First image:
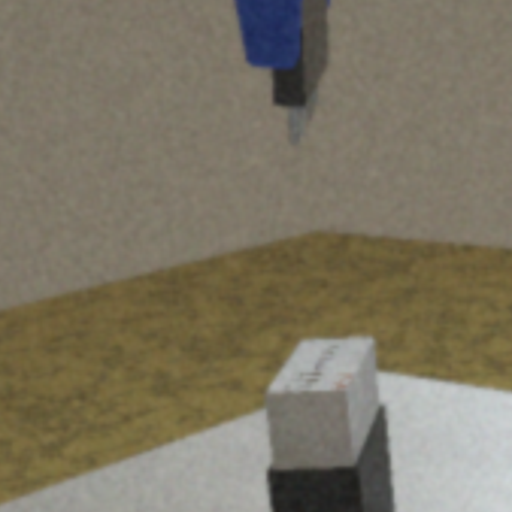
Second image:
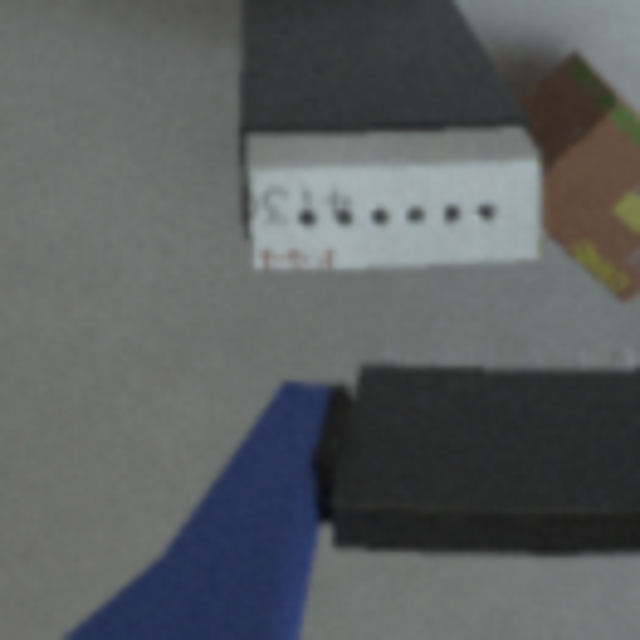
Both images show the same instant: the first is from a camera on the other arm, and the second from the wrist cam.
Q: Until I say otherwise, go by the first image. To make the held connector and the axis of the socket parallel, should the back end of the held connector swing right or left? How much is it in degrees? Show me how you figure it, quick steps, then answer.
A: Leading end at (304, 123)
10 mm back along its center line: (302, 72)
If it were straight, that would be at (299, 71)
The difference has a component of 2.7 px right
At about 5.15 px/mm, that's 2.7 / 5.15 = 0.5 mm
Its back end leans asin(0.5 / 10) = 3° that way, so its leading end points left
So: 3 degrees left
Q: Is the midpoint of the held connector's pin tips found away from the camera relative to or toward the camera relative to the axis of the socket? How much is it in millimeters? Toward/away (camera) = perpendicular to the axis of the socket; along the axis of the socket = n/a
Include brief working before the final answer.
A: The first image: leading end at (304, 123), socket at (322, 363)
The second image: leading end at (508, 353), socket at (396, 216)
Let g be the gap along the axis, d the offset away from the first image's camera, and s the offset to the right in the first image
s ≈ 1.5 mm
In the first image it looks 47.5 mm out along the axis: 0.97 g + 0.25 d = 47.5
In the second image it looks 7.8 mm across the axis (right is positive): 1.0 d - 0.05 s = 7.8
Solving: g = 46.9 mm, d = 7.9 mm
So: 7.9 mm away
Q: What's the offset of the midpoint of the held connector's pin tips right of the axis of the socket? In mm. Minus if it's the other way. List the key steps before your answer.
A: Leading end at (304, 123), socket at (322, 363)
Gap along the axis ≈ 47.0 mm
Pushed straight in, it lands at (328, 353)
Its miss has a component of 7.2 px right
Scale that way ≈ 4.86 px/mm
Offset = 7.2 / 4.86 = 1.5 mm
So: +1.5
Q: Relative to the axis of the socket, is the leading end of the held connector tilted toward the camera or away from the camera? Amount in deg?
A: 11 degrees away
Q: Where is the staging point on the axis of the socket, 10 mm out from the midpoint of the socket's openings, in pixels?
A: (317, 315)
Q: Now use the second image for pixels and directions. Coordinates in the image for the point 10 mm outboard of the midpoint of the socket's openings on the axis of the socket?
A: (403, 242)
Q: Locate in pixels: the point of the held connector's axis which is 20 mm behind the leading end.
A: (505, 450)
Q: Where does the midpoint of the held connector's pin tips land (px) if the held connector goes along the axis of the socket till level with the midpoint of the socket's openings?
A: (453, 214)
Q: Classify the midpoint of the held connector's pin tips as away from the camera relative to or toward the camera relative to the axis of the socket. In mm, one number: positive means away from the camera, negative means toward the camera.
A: +2.2
